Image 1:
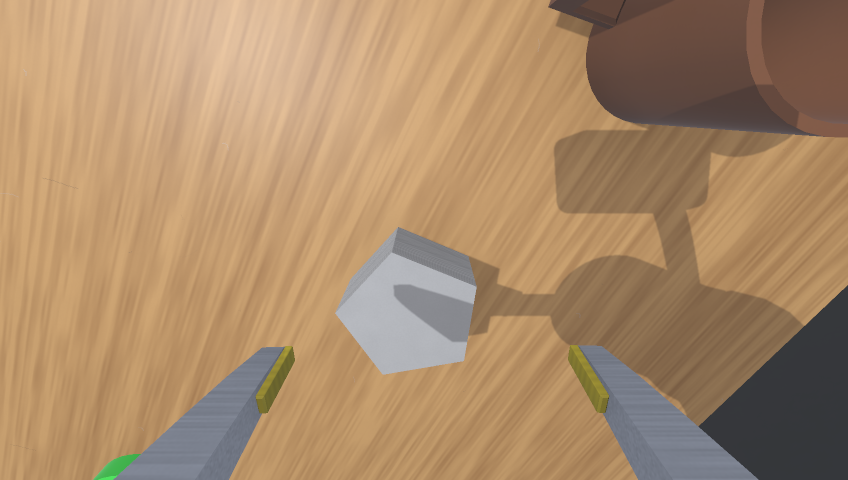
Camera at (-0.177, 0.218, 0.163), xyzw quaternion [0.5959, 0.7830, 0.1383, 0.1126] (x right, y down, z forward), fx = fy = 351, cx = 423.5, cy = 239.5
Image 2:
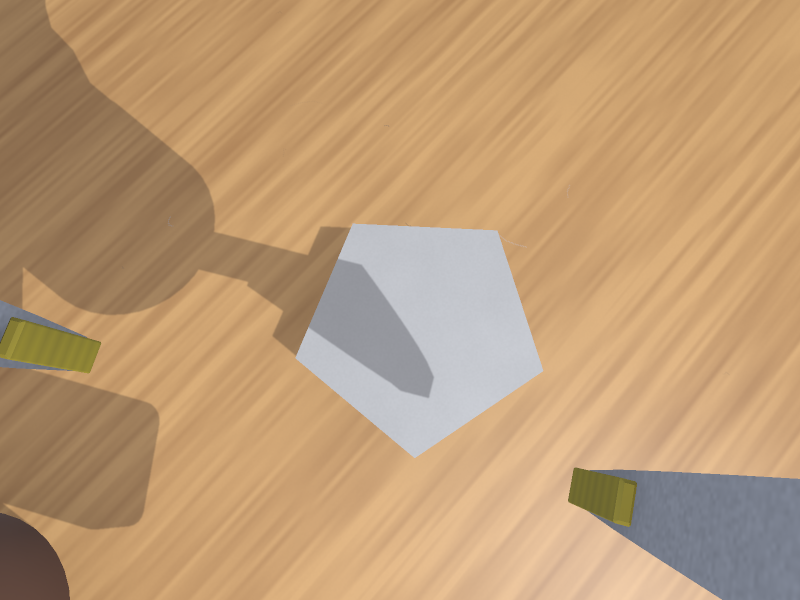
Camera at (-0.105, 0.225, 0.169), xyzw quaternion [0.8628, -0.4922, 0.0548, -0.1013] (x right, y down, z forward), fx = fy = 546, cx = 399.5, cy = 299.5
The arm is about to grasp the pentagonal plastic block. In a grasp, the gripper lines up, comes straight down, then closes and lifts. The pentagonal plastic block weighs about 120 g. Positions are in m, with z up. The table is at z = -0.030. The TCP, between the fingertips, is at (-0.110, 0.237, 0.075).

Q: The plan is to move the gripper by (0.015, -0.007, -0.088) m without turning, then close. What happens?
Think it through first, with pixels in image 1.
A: Open fingertips: (335, 267) and (485, 266)
Their height above the table: 0.016 m
Way in: clear.
The fingers overlap it by 0.022 m from their tips.
Width at the pads: 0.057 m
Once gripped, the pads press on it about 20° from head-on.
Weight: about 120 g
Center of mass: (411, 300), 0.020 m horizontally from the middle of where it's gripped
The pads can hold that.
Answer: It's held firmly, and lifts cleanly.

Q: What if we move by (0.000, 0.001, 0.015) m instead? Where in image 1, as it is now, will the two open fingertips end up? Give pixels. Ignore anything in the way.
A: (278, 389) and (592, 389)

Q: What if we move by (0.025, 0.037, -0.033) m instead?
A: (399, 368) and (596, 367)

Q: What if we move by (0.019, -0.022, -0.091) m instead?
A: (308, 265) and (456, 264)

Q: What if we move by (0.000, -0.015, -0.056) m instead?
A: (307, 264) and (491, 263)
